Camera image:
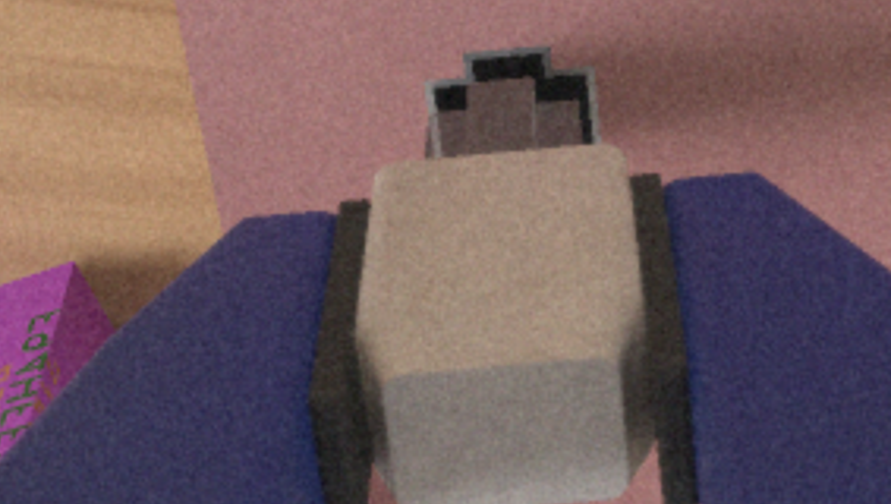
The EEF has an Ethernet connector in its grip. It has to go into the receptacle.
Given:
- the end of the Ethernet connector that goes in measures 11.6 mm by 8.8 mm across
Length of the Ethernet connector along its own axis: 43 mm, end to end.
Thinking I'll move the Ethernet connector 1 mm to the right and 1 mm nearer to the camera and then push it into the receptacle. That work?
Not yet. That move goes the wrong way. Swing the Ethernet connector's back end 7 deg further from the camera, pivoting on its tip. Move the Ethernet connector 1 mm to the right and 1 mm further from the camera. Then guide it straight in.
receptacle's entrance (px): [514, 119]
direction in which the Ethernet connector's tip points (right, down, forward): [-0.03, -0.43, 0.90]
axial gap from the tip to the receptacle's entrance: 5 mm
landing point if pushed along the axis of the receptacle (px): [507, 111]
